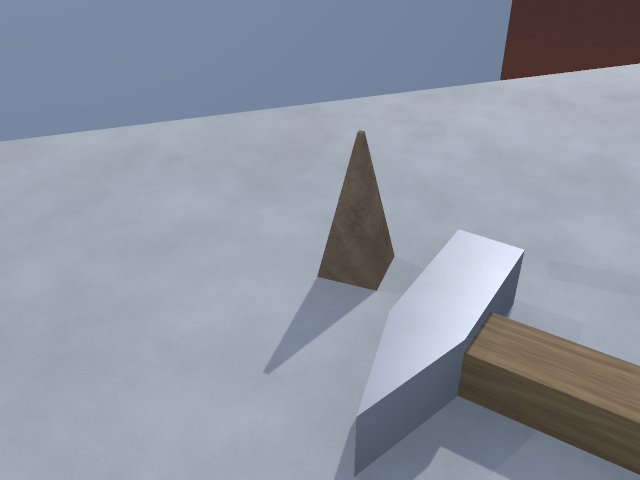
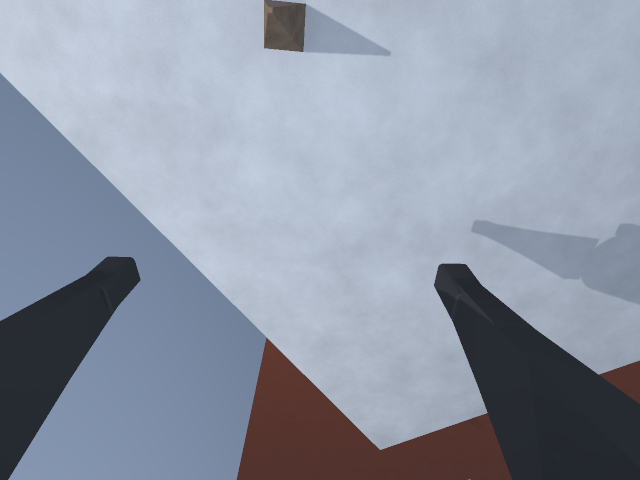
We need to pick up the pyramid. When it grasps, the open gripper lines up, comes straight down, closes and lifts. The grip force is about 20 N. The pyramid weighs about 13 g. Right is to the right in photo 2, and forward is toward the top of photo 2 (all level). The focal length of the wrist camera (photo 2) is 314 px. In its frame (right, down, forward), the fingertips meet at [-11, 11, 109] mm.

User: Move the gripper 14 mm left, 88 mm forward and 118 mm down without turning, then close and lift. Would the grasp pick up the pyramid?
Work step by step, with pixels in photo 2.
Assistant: Open fingertips: [180, 12] and [369, 17]
Their height above the table: 62 mm
Way in: clear.
The fingers overlap it by 7 mm from their tips.
Width at the pads: 4 mm
Once gripped, the pads press on it about 10° from head-on.
Weight: about 13 g
Center of mass: [281, 23], 0 mm horizontally from the middle of where it's gripped
The pads can hold that.
Answer: Yes.
